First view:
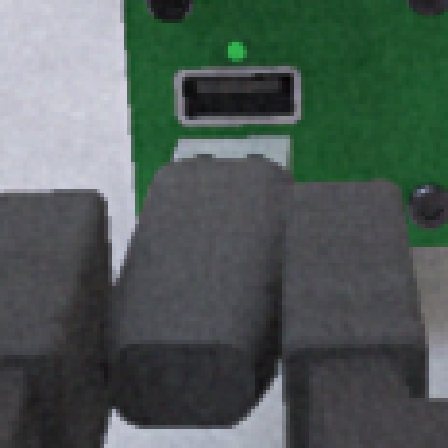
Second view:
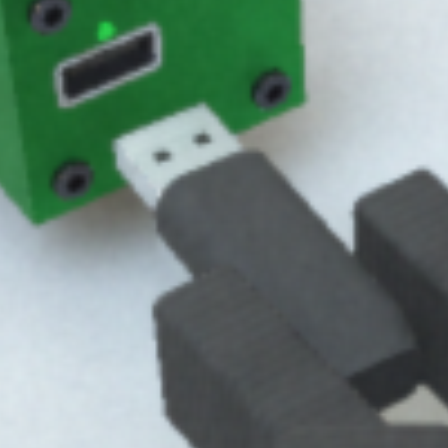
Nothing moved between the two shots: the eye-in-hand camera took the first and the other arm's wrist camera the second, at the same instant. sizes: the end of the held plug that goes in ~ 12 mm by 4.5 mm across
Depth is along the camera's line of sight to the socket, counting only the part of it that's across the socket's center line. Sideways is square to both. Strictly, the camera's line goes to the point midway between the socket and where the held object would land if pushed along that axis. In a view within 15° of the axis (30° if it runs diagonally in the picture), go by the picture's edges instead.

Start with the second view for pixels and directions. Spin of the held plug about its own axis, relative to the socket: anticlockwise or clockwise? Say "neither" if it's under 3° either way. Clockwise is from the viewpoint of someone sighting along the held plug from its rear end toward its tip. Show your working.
Across its tip, its midline runs from (114, 153) to (204, 116)
Matched to the socket, that would run from (114, 153) to (204, 116)
So it's rolled about 0°
Answer: neither
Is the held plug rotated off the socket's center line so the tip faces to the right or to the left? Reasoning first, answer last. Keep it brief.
Tip at (160, 134)
30 mm back along its center line: (291, 288)
If it were straight, that would be at (301, 281)
The difference has a component of 12.1 px to the left
At about 9.17 px/mm, that's 12.1 / 9.17 = 1.3 mm
Its rear end leans asin(1.3 / 30) = 2° that way, so its tip points to the right
Answer: Right
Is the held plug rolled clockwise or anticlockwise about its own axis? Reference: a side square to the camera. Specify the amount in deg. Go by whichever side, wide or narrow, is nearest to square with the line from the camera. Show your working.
Across its tip, its midline runs from (114, 153) to (204, 116)
Square to the camera, that would run from (121, 168) to (199, 101)
So it's rolled about 26° clockwise
Answer: Clockwise, 26°
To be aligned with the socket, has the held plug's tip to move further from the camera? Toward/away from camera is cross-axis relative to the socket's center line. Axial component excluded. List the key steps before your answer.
The second view: tip at (160, 134), socket at (109, 65)
The first view: tip at (235, 156), socket at (238, 96)
Let g be the gap along the axis, d the offset away from the second view's camera, and s the offset to the right in the second view
s ≈ -1.4 mm
In the second view it looks 9.9 mm out along the axis: 0.72 g + 0.7 d = 9.9
In the first view it looks 0.6 mm across the axis (right is positive): 0.62 d + 0.79 s = 0.6
Solving: g = 11.1 mm, d = 2.8 mm
Answer: No
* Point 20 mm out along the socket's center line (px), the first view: (229, 161)
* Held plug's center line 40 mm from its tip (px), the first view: (192, 339)
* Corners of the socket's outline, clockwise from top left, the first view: (181, 75), (293, 73), (294, 116), (183, 119)
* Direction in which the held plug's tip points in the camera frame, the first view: [0.03, -0.34, 0.94]
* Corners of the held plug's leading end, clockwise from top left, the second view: (113, 139), (203, 101), (205, 130), (116, 167)
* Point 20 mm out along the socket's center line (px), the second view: (197, 156)
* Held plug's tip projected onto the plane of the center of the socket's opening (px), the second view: (111, 85)
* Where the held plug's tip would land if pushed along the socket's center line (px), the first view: (240, 121)
